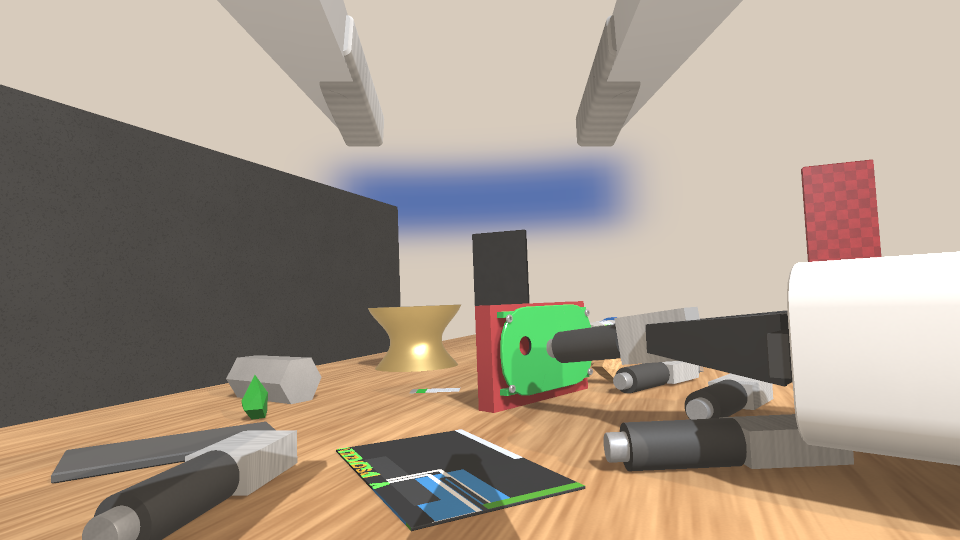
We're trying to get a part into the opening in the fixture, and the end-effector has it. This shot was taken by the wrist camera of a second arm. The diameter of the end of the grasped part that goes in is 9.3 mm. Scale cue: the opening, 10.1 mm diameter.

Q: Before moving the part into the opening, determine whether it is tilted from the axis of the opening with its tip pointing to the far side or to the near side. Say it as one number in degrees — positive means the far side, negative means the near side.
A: +5
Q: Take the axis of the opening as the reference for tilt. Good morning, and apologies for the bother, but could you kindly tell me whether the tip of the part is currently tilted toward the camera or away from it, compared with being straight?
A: Away
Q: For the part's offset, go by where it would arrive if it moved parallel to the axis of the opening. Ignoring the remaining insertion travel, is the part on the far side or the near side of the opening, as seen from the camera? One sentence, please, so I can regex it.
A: It is on the near side.
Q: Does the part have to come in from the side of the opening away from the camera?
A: No
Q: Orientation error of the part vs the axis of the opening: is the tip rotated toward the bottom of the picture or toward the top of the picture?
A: down
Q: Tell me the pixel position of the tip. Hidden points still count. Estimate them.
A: (552, 348)
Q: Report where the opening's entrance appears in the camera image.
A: (525, 345)
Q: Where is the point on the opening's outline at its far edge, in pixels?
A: (531, 345)
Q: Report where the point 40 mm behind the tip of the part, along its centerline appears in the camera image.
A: (622, 340)
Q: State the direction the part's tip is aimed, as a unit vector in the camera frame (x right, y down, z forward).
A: [-0.66, 0.19, 0.73]
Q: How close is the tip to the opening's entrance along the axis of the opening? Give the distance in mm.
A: 21.4 mm
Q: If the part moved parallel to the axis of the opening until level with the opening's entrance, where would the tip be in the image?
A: (518, 347)
